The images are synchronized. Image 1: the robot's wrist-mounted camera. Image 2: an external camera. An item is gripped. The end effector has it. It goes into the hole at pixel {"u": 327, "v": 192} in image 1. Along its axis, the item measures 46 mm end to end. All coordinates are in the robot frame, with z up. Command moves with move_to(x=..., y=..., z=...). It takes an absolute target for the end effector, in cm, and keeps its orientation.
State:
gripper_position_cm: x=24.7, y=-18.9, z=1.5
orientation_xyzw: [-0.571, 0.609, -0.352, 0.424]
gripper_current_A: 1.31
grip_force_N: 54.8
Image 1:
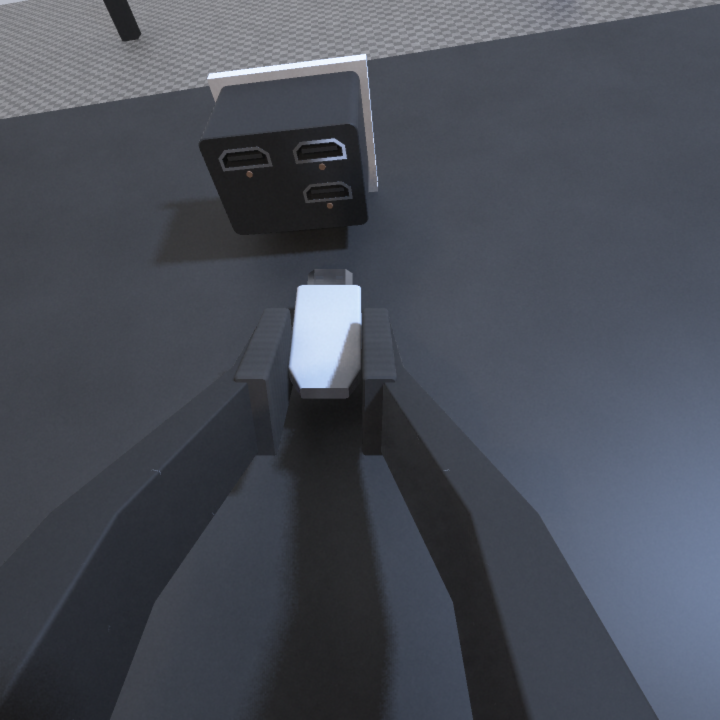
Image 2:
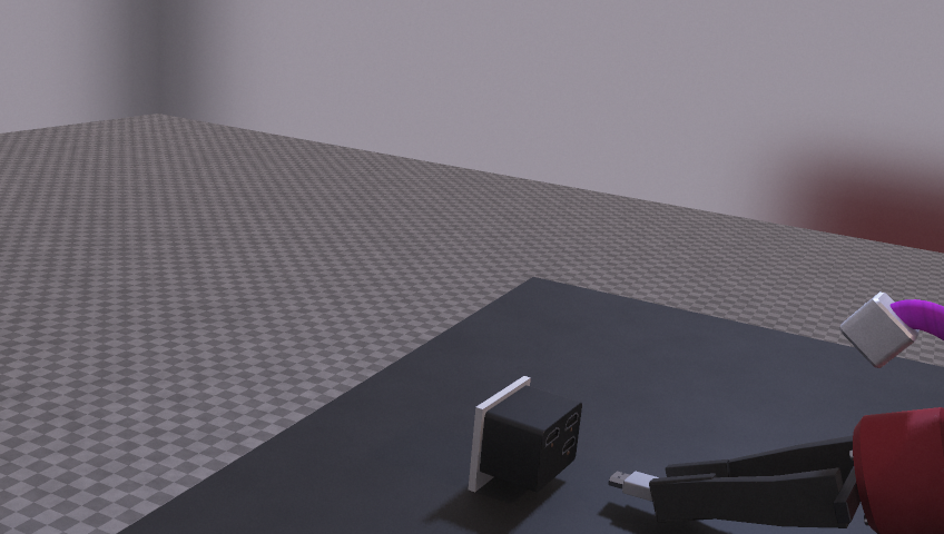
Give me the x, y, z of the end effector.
x=24.7, y=-18.9, z=1.5
